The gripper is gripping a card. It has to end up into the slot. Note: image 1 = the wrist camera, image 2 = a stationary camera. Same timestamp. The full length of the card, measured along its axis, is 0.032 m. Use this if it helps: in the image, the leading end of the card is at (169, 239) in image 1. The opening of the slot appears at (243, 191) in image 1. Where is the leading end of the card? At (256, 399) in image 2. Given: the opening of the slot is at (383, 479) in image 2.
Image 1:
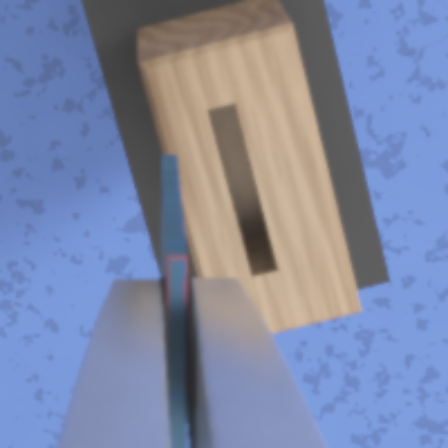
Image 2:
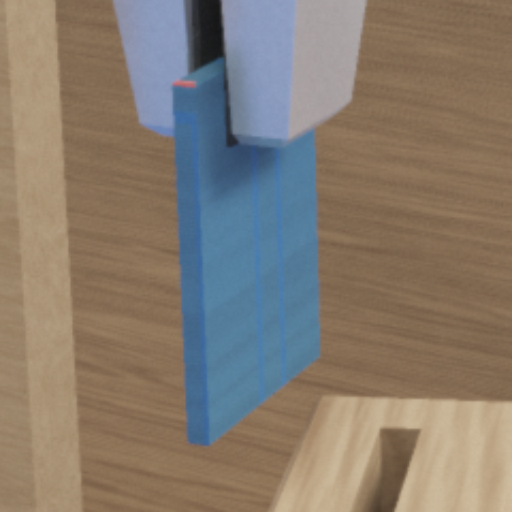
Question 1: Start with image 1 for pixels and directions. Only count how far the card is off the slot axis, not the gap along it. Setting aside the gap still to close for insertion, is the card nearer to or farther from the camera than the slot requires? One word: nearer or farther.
farther

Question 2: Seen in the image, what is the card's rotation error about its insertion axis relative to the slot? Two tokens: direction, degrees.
clockwise 15

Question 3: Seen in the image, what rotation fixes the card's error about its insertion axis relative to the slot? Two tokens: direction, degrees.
anticlockwise 15

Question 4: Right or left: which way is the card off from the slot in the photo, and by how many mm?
Left, 11 mm

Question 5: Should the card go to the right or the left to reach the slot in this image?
The right

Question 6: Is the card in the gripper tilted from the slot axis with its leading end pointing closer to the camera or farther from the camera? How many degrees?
0°
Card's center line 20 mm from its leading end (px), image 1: (173, 308)
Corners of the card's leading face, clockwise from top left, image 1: (161, 154), (177, 154), (176, 320), (161, 320)
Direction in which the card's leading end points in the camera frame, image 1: [0.00, -0.24, 0.97]
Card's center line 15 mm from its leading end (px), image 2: (251, 240)
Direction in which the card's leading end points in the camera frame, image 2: [-0.02, 0.93, 0.37]
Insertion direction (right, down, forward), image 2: [-0.02, 0.93, 0.37]
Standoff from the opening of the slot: 8 mm
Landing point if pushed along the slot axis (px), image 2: (258, 478)
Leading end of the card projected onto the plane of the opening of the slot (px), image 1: (167, 216)
